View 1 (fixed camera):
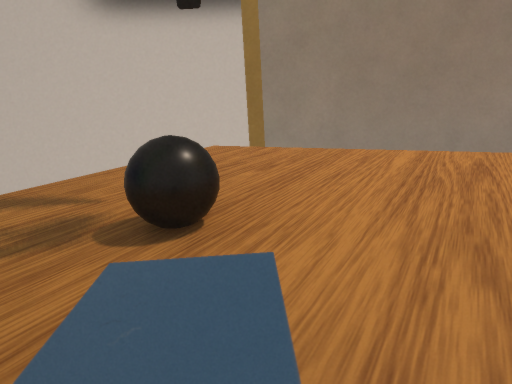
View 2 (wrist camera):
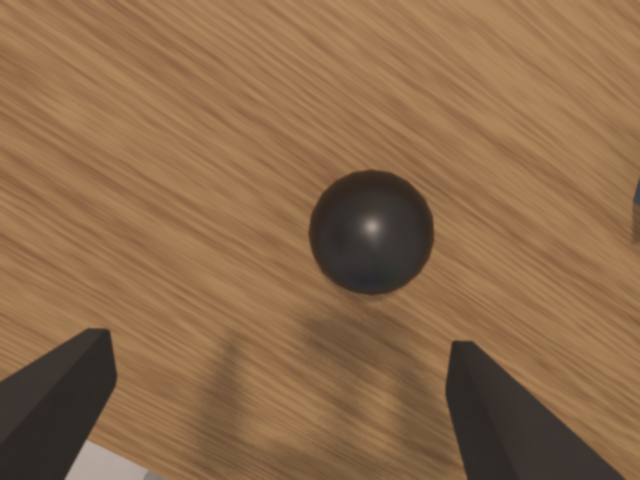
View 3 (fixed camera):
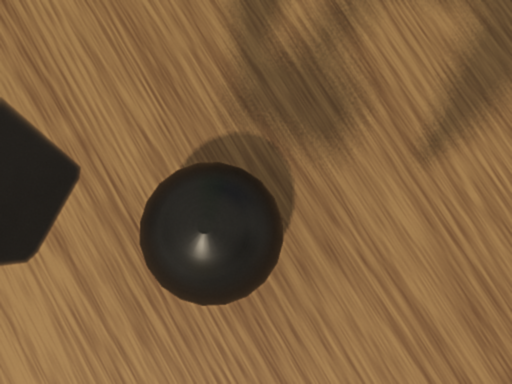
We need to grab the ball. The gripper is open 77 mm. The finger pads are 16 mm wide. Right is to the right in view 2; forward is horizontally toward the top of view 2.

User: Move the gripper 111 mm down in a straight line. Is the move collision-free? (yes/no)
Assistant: no
